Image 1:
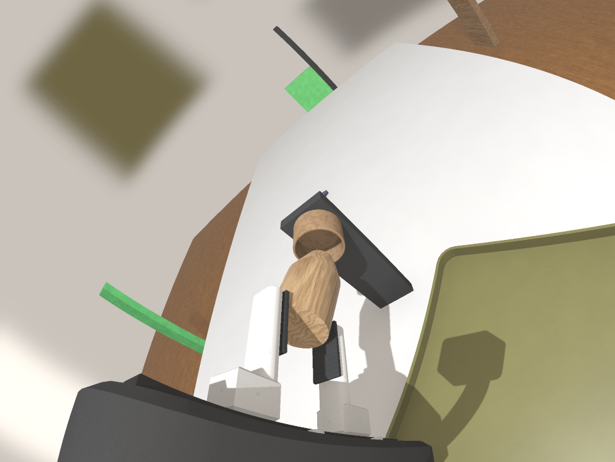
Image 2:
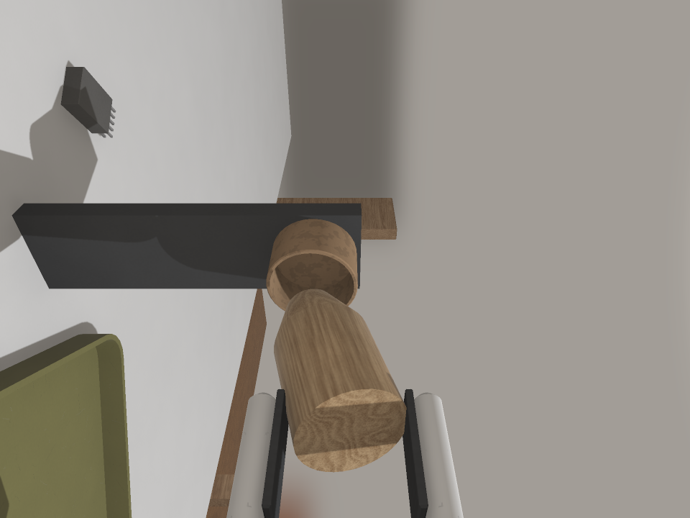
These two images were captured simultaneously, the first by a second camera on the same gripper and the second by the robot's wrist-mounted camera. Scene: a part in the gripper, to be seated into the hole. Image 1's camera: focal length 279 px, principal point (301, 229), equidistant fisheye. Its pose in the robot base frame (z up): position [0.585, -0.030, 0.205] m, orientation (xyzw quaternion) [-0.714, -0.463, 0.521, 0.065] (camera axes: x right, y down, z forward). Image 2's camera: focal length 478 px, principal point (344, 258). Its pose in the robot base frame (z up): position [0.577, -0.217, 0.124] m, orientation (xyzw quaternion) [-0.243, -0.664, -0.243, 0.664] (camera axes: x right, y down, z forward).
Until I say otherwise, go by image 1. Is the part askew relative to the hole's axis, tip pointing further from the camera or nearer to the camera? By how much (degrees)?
8 degrees further
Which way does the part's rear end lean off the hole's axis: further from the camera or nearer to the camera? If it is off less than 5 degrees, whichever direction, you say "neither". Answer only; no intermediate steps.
Nearer
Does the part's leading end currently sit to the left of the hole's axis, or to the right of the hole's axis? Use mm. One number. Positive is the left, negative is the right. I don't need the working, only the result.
0.0
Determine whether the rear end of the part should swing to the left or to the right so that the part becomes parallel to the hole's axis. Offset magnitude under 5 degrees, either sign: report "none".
Right
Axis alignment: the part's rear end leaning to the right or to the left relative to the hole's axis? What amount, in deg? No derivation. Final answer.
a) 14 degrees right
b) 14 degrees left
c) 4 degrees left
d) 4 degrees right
b
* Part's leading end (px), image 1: (320, 261)
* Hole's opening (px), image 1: (319, 248)
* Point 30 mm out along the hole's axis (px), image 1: (321, 285)
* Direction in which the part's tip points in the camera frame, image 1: [0.25, -0.50, 0.83]
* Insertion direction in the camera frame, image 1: [0.00, -0.62, 0.79]
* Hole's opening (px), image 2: (312, 286)
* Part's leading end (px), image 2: (310, 309)
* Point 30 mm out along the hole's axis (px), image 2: (306, 350)
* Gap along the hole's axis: 11.5 mm
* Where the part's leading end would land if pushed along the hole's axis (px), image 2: (312, 286)
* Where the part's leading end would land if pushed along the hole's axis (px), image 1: (319, 248)
